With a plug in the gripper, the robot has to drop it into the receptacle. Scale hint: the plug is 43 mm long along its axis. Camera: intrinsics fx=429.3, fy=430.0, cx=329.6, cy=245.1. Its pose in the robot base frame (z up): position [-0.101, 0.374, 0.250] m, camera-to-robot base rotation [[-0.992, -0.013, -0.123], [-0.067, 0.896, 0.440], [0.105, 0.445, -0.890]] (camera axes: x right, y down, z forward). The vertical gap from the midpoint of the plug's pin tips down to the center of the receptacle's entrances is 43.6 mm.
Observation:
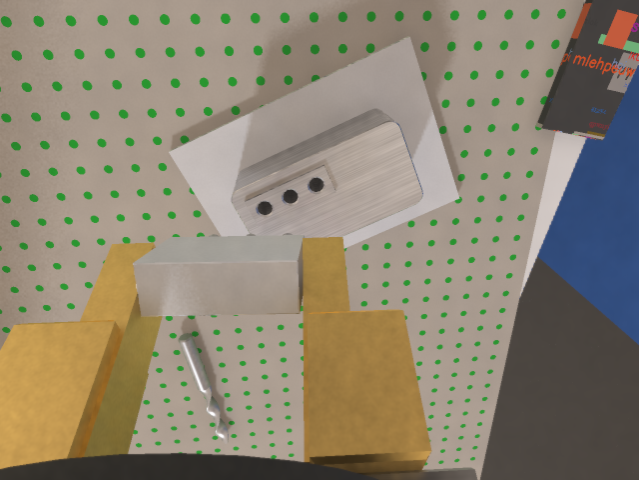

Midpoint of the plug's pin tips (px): (251, 240)
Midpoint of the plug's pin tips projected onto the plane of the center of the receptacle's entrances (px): (257, 194)
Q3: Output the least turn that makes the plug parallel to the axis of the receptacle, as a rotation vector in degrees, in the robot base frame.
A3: [-11, -7, 0]
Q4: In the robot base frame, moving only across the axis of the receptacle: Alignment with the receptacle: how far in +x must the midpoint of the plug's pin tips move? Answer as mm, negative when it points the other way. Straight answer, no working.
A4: -14
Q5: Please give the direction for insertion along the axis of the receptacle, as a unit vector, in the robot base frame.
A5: [0.00, 0.00, -1.00]
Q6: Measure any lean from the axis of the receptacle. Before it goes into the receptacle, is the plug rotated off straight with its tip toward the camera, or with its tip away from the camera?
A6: It's rotated with its tip away from the camera.
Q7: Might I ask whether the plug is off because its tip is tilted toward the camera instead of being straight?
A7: No
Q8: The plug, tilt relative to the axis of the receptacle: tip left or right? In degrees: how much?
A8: Right, 7°
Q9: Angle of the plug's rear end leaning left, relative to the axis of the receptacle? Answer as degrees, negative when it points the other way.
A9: 7
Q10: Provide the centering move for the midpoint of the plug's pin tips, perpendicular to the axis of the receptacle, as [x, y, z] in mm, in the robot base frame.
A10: [-13.8, 0.6, 0.0]
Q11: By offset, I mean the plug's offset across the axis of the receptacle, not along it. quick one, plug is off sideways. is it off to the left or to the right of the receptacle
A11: to the left
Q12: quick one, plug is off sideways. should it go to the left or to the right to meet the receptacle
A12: to the right
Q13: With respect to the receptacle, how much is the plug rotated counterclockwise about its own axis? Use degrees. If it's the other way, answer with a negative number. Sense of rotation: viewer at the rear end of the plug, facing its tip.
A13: -23
